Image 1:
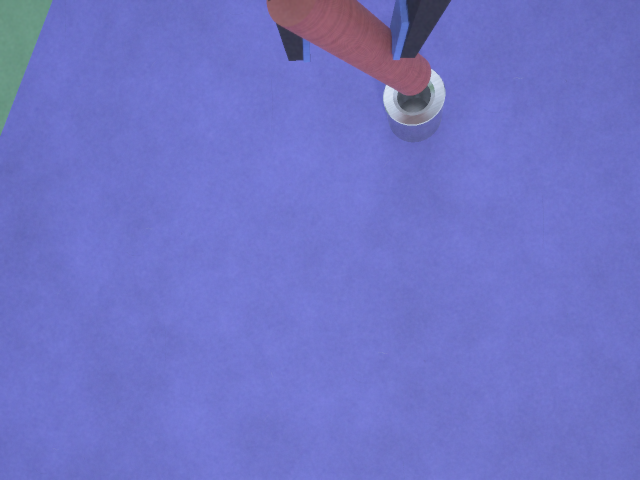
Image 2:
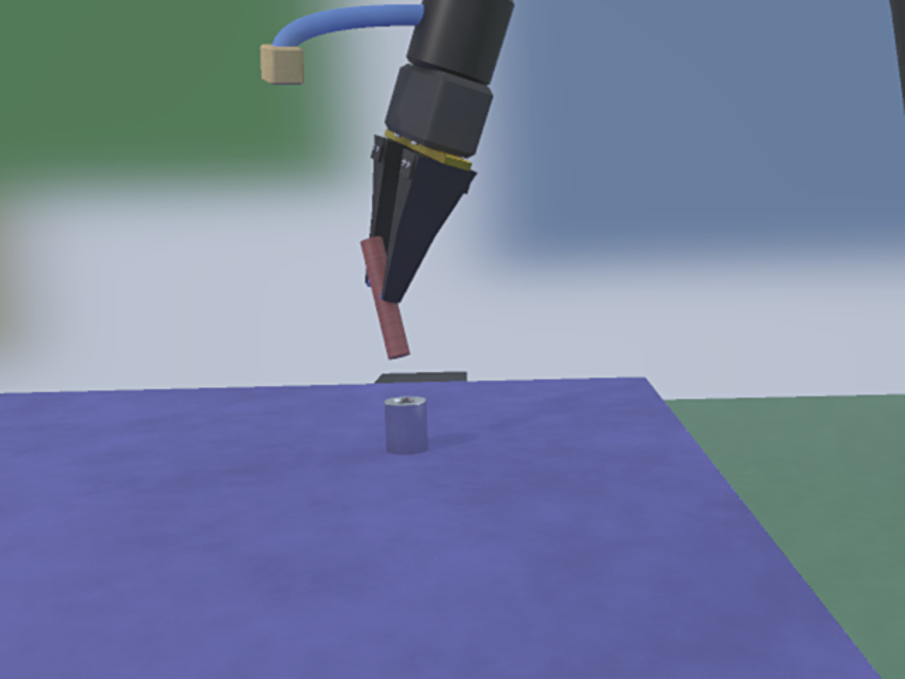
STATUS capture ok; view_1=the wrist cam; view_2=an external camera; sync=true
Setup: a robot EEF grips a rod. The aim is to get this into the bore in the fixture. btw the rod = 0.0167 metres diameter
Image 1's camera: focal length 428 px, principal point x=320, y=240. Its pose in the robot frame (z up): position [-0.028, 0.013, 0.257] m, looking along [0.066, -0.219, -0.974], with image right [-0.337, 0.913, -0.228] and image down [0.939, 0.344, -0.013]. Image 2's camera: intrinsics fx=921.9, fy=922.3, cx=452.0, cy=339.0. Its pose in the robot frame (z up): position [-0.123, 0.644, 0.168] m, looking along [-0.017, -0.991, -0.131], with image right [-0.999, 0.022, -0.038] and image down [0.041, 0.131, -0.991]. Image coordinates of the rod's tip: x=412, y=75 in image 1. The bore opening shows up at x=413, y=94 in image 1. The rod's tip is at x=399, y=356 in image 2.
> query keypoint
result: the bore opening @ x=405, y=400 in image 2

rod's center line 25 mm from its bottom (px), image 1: x=389, y=59
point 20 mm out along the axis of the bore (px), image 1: x=413, y=80
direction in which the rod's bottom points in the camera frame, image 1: [0.53, -0.08, 0.84]
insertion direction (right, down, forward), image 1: [0.23, 0.01, 0.97]
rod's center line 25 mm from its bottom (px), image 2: x=391, y=323
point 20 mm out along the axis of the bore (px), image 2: x=404, y=373
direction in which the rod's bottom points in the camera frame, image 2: [0.24, 0.96, -0.14]
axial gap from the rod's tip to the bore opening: 32.6 mm
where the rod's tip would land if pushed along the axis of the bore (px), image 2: x=401, y=401
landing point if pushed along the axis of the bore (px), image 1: x=413, y=100

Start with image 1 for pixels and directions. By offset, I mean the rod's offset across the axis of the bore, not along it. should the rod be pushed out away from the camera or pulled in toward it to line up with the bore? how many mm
pushed out away from the camera, 2.9 mm

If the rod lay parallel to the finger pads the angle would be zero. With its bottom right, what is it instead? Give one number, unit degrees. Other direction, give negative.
33

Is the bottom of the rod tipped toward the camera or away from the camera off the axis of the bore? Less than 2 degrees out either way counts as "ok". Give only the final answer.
away

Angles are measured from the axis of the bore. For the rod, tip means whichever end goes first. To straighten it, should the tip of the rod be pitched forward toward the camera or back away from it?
The tip should be pitched forward toward the camera.

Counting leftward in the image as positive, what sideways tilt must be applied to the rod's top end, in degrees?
-19°

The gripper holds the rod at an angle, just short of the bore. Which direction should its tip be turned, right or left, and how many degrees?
Left, 19 degrees
